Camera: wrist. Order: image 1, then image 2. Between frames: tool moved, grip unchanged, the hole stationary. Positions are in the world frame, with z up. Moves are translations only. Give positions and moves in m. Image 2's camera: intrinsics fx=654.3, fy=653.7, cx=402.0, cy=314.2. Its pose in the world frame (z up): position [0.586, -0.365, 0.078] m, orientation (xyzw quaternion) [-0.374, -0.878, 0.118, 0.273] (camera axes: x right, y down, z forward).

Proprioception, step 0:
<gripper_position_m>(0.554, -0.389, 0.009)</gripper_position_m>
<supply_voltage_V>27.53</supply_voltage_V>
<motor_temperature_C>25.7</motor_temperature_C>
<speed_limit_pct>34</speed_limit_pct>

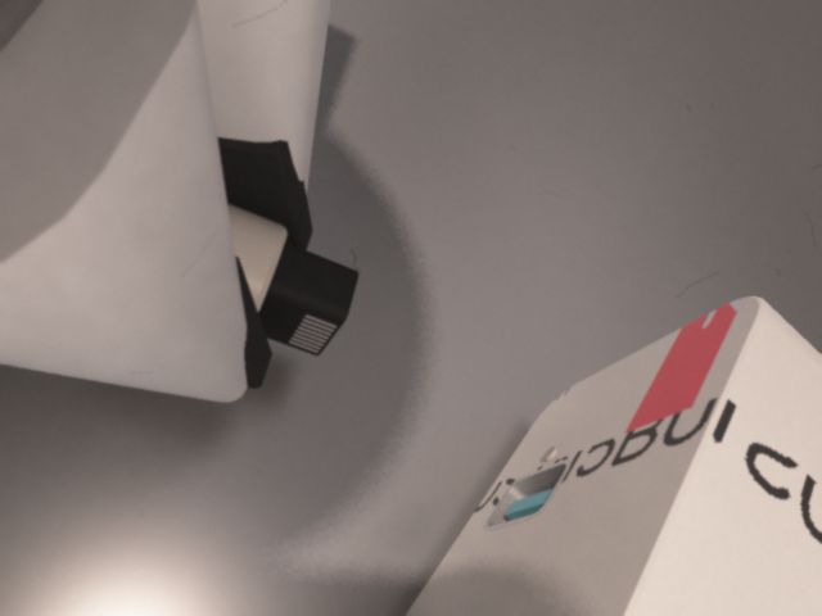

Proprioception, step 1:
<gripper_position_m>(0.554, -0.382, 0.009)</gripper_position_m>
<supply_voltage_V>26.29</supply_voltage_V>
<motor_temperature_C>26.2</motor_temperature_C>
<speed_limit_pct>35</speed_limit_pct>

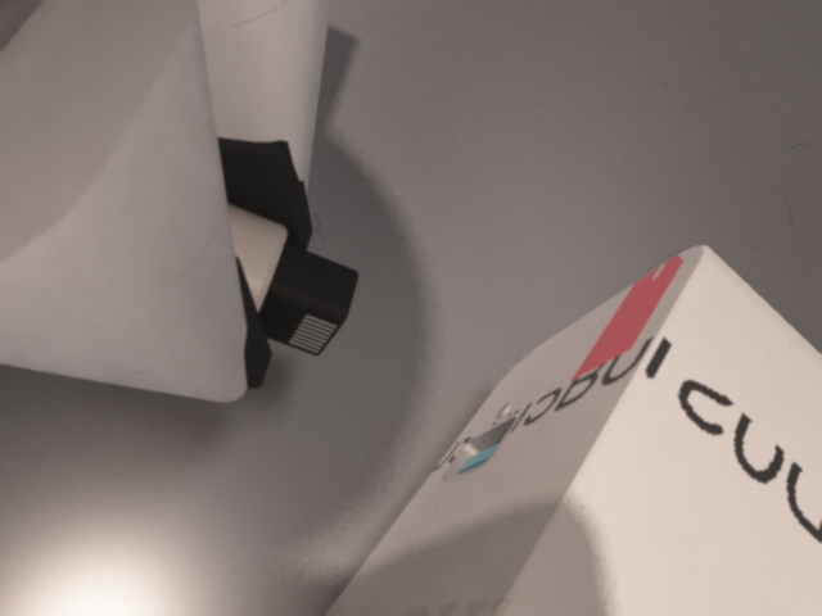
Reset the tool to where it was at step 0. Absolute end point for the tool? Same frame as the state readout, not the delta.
(0.554, -0.389, 0.009)
